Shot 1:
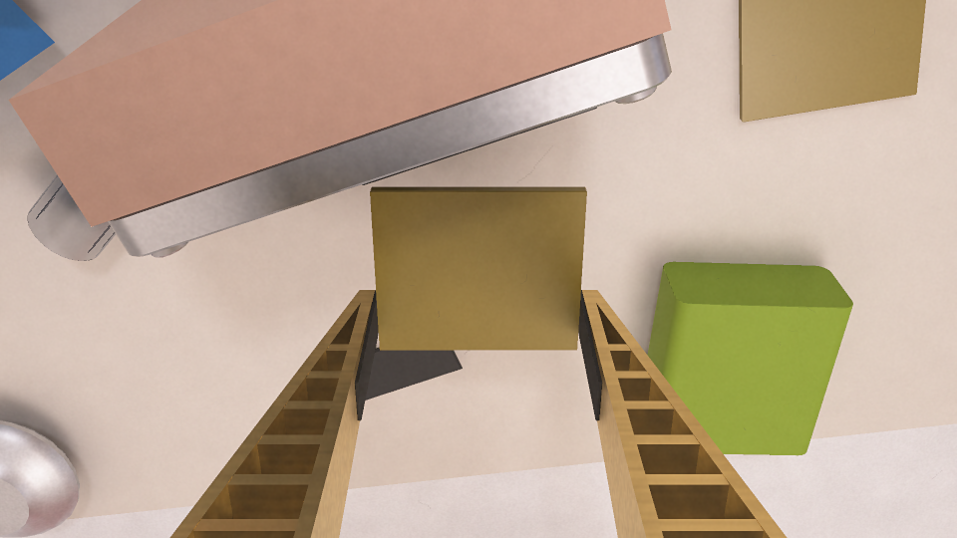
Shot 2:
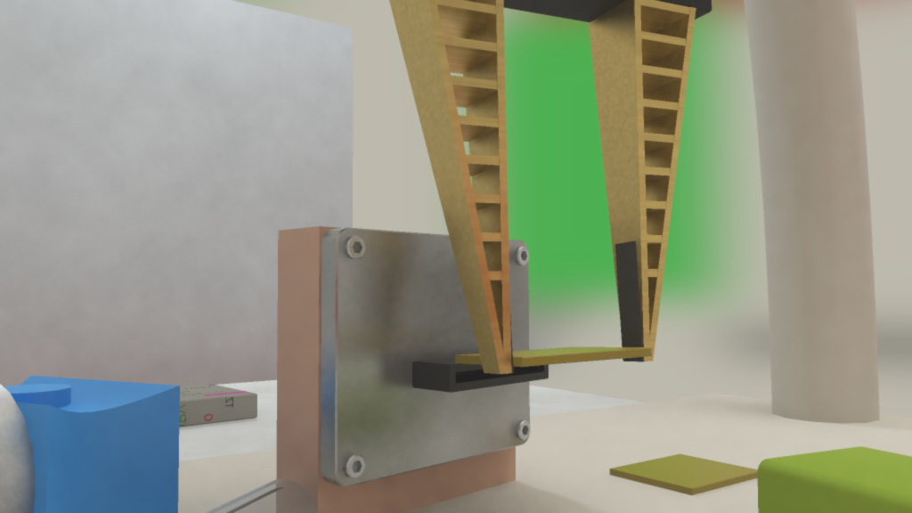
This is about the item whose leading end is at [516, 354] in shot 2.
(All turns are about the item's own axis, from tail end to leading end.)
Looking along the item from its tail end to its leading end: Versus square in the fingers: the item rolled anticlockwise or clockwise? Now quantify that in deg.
0 degrees
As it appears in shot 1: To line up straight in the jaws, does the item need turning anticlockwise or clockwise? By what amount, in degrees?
0 degrees
